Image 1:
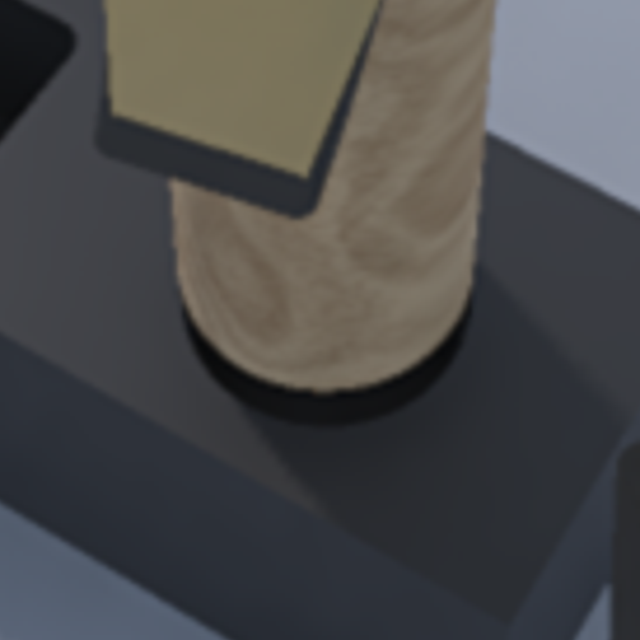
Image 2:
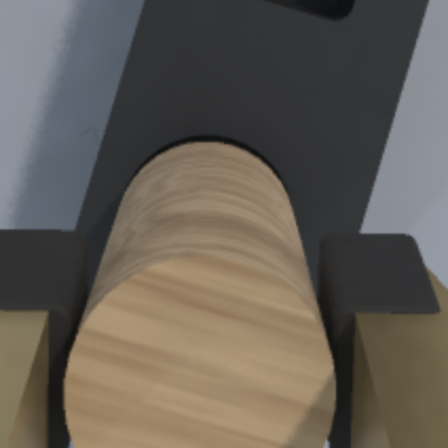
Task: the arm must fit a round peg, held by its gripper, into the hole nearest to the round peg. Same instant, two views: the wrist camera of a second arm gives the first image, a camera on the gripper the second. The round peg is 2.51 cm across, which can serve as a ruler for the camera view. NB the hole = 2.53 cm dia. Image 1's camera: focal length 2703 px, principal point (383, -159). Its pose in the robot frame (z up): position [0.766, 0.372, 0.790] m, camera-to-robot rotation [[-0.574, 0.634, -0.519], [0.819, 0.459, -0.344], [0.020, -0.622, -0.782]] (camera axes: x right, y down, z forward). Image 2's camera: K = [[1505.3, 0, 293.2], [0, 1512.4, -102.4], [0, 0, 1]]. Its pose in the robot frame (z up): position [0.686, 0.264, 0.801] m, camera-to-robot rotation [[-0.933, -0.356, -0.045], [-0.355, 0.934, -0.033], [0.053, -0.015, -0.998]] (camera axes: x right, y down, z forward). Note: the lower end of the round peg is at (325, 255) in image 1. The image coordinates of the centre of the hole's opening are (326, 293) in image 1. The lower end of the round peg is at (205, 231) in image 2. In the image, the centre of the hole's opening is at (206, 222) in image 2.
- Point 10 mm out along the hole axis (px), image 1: (327, 235)
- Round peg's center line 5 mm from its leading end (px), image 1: (325, 225)
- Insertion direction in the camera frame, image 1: [-0.02, 0.62, 0.78]
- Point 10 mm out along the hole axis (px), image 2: (205, 237)
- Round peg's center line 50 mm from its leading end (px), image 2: (202, 327)
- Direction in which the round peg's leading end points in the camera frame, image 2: [-0.05, 0.02, 1.00]
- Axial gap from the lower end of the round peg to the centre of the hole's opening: 6.7 mm
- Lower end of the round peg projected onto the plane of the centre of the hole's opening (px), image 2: (205, 222)
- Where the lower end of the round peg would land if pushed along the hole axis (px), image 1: (325, 293)
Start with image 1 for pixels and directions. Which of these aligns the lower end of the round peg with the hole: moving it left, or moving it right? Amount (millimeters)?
Right, 0.1 mm
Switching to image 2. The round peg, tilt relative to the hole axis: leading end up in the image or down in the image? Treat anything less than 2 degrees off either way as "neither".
neither
